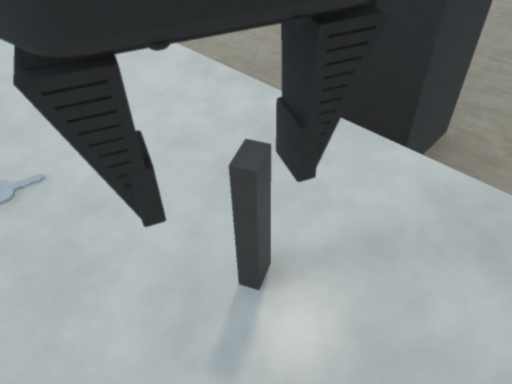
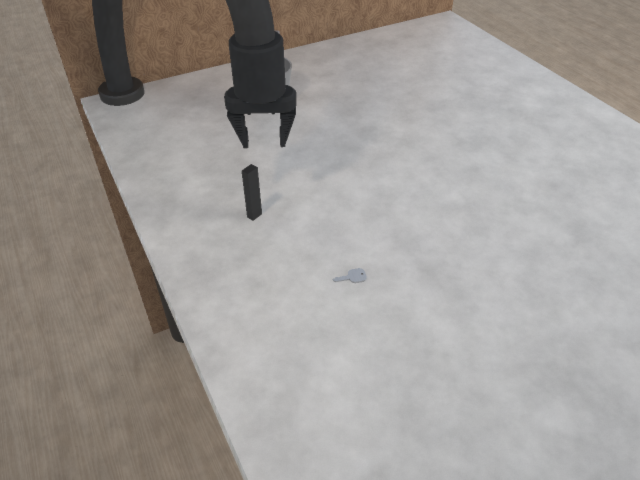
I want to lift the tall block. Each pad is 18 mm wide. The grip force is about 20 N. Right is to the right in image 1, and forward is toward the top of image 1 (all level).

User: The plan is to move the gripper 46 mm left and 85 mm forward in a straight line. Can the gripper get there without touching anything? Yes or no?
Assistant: Yes
